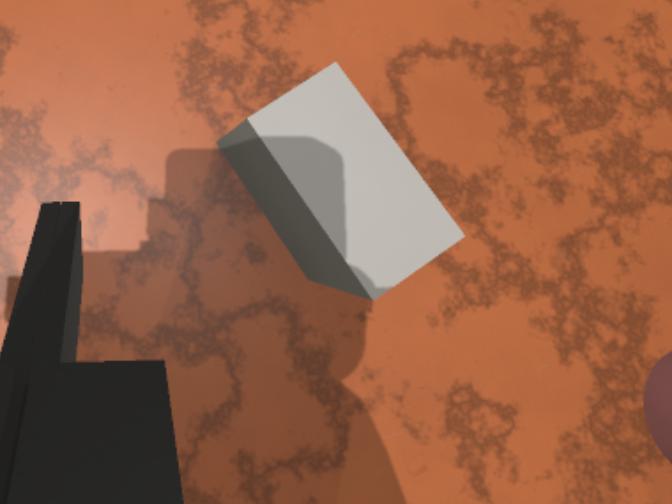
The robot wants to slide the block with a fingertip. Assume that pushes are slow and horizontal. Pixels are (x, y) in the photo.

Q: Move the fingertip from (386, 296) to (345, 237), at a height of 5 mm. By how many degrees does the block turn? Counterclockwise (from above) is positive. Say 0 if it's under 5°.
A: 0
